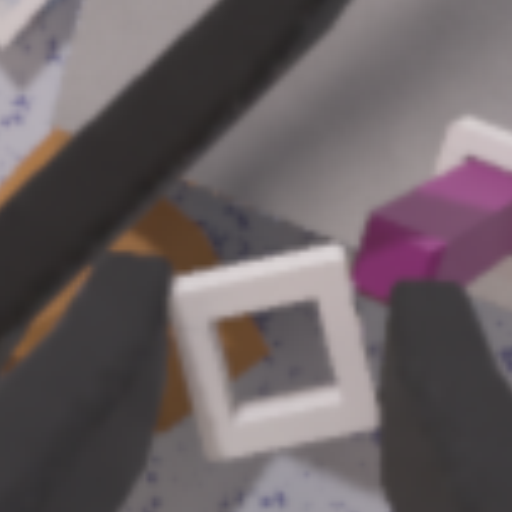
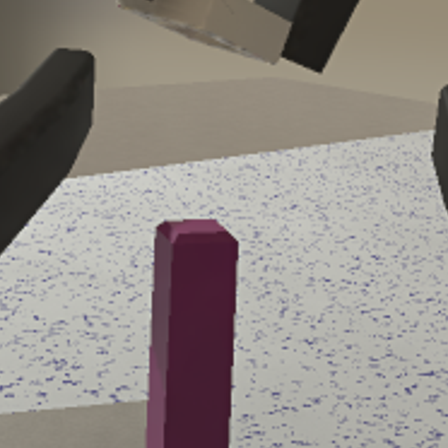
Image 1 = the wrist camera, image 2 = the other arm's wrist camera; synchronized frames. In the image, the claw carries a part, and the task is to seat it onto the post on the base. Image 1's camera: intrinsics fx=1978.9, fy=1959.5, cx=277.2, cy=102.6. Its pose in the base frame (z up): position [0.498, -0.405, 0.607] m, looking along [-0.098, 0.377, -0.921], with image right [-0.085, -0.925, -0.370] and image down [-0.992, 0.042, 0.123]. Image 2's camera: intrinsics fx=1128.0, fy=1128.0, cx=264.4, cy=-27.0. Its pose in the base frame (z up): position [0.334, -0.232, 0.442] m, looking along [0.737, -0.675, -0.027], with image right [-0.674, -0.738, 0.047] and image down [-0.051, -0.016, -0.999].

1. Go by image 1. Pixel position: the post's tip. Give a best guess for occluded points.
[392, 268]
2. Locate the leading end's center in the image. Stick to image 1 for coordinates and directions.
[276, 342]
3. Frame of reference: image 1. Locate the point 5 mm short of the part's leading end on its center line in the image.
[274, 357]
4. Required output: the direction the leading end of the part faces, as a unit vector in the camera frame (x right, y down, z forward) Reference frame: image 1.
[0.03, -0.18, 0.98]
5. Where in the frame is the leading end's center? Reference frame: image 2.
[196, 35]
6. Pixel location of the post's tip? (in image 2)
[196, 225]
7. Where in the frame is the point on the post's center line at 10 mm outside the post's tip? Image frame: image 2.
[199, 155]
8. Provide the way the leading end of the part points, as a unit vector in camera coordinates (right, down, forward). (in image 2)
[-0.34, 0.93, -0.15]
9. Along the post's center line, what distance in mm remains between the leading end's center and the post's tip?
27.3 mm
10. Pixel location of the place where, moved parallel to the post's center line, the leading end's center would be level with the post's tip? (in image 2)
[187, 231]
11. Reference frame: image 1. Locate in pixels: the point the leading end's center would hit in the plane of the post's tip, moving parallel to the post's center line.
[366, 285]
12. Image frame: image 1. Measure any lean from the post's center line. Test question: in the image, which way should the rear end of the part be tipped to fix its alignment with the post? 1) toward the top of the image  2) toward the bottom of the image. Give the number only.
1
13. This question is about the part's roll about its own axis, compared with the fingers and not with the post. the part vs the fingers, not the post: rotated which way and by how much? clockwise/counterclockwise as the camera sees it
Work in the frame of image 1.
counterclockwise, 18°
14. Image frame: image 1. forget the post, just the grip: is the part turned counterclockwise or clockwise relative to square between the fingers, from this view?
counterclockwise
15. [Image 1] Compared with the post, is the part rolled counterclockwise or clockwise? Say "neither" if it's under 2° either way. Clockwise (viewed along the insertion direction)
counterclockwise
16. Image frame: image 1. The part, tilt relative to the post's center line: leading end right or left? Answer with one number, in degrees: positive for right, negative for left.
-20
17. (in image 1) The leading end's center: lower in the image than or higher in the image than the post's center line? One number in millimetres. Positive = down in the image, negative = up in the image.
2.2
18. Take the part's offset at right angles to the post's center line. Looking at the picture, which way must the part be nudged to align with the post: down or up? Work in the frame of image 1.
Up
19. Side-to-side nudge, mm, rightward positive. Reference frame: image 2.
1.2 mm
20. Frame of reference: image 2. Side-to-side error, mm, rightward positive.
-1.2 mm
